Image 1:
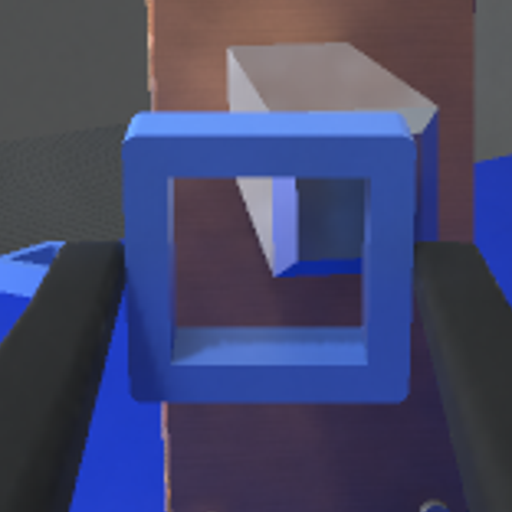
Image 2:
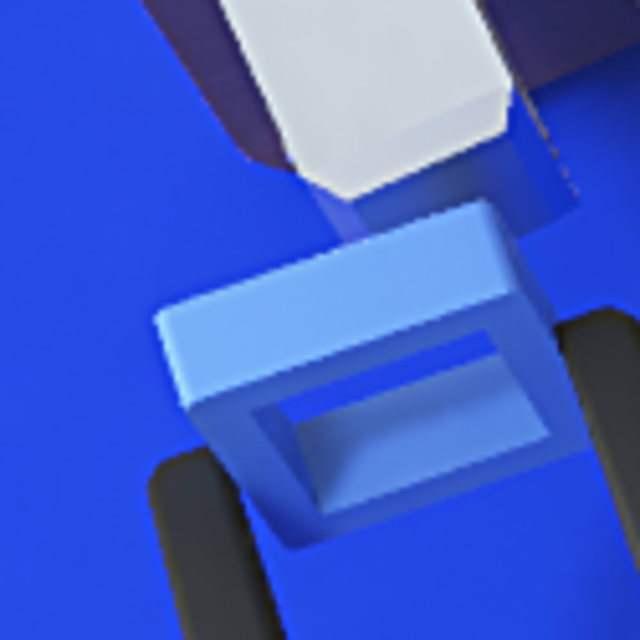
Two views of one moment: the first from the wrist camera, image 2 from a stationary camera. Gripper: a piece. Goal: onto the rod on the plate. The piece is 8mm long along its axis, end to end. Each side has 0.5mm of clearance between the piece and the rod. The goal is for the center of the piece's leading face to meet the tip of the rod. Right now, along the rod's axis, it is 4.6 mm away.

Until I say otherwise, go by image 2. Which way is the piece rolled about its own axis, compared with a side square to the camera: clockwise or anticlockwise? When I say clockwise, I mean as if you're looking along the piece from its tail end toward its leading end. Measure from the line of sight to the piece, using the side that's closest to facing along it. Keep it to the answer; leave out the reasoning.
anticlockwise

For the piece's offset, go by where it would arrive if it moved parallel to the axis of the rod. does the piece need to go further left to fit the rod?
no

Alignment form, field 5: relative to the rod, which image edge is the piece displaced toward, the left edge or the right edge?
Left edge

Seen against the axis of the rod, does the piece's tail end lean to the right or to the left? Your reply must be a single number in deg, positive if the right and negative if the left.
-5.3

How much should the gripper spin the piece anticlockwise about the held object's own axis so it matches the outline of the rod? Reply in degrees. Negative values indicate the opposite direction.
1.0

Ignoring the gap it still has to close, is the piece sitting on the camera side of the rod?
No

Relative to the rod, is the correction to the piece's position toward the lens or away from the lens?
Toward the lens

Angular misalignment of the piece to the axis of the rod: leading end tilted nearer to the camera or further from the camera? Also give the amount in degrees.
nearer, 6.0°

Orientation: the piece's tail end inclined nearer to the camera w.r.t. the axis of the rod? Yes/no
no
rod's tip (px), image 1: x=359, y=197
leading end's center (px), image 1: x=269, y=241
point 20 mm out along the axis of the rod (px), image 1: x=400, y=251
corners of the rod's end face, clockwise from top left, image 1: x=295, y=137, x=421, y=132, x=421, y=255, x=297, y=261
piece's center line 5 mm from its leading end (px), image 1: x=269, y=261
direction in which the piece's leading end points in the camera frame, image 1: [0.00, -0.29, 0.96]
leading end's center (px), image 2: x=371, y=331
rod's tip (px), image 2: x=454, y=211
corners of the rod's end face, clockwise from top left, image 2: x=348, y=200, x=504, y=130, x=556, y=221, x=404, y=289
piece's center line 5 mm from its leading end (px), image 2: x=391, y=390
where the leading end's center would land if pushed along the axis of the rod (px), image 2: x=349, y=283
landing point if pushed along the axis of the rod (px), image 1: x=264, y=229

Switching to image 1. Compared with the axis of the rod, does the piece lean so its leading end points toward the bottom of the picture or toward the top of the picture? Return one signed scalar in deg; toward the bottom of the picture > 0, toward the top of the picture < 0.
-5.7

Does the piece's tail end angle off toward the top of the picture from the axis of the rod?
no
